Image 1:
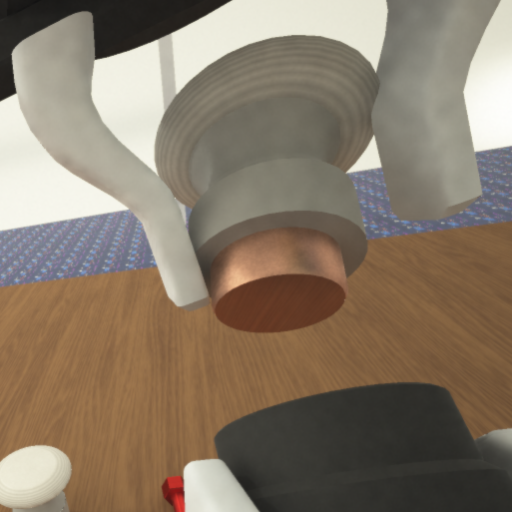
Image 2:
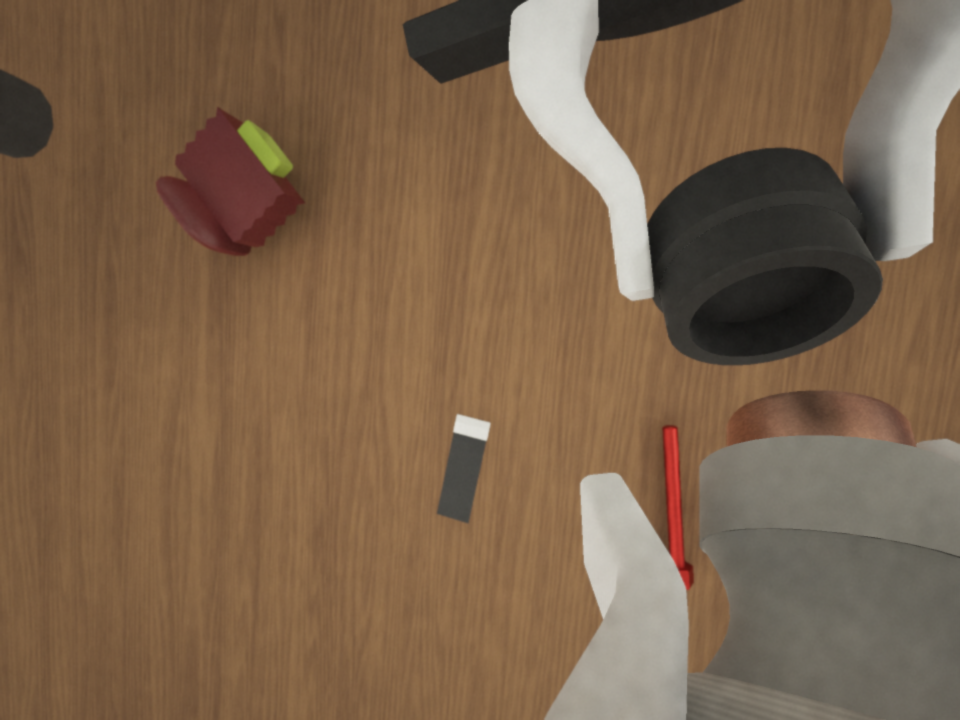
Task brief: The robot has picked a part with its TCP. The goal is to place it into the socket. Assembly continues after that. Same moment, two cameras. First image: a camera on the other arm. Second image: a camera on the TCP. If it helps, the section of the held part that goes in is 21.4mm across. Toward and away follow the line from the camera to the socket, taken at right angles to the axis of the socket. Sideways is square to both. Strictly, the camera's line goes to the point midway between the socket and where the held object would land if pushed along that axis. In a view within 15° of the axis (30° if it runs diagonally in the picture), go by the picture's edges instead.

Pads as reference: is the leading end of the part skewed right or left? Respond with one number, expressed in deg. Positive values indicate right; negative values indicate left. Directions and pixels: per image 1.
-19
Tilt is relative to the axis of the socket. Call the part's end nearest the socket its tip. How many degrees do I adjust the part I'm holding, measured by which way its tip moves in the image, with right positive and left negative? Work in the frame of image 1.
10°
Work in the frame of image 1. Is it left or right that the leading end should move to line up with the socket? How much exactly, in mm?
0 mm
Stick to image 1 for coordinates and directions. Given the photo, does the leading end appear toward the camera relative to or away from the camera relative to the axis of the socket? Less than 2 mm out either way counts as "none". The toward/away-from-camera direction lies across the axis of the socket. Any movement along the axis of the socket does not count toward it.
none
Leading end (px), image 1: (276, 306)
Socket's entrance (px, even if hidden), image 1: (319, 420)
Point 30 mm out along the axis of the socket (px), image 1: (262, 262)
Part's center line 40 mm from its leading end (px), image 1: (257, 142)
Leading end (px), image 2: (809, 425)
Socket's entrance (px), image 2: (766, 317)
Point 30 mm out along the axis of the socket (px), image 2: (830, 490)
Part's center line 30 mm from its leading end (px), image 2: (842, 665)
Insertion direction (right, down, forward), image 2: [0.07, -0.84, 0.55]
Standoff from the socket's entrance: 20 mm
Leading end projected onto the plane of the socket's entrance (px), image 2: (768, 316)
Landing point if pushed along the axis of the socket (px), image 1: (317, 420)
